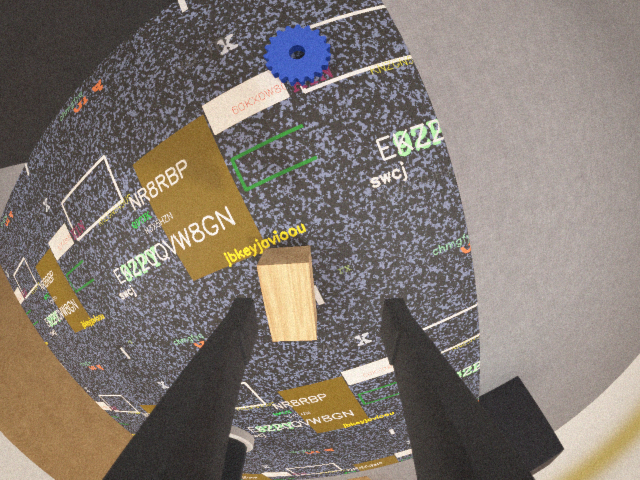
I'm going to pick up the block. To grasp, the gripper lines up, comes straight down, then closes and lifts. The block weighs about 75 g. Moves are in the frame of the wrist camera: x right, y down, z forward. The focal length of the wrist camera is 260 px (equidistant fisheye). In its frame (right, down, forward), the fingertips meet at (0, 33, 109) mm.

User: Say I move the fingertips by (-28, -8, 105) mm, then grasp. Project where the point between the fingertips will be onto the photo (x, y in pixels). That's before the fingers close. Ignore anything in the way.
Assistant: (285, 270)

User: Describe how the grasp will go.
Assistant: It's held firmly, and lifts cleanly.
